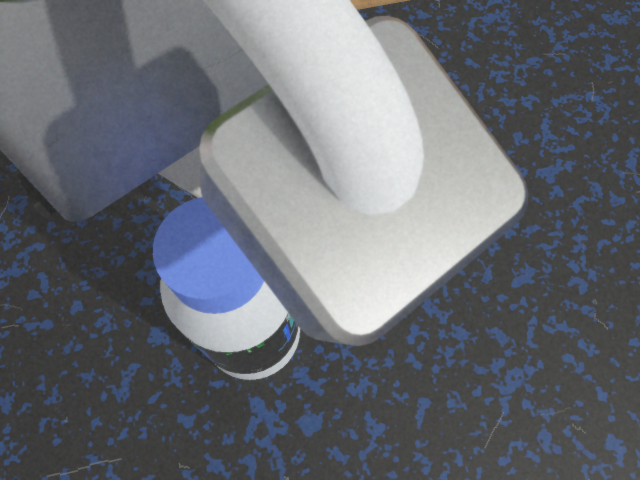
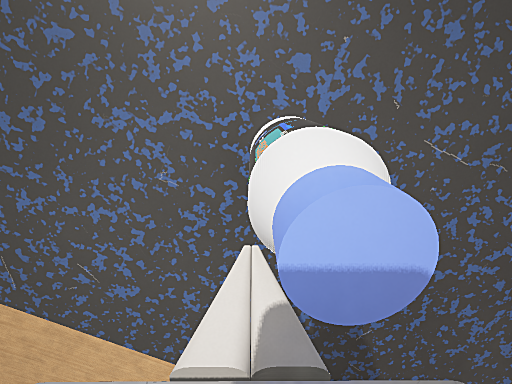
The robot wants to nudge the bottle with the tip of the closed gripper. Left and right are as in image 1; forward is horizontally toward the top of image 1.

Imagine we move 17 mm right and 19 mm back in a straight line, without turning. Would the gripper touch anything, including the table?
Yes.
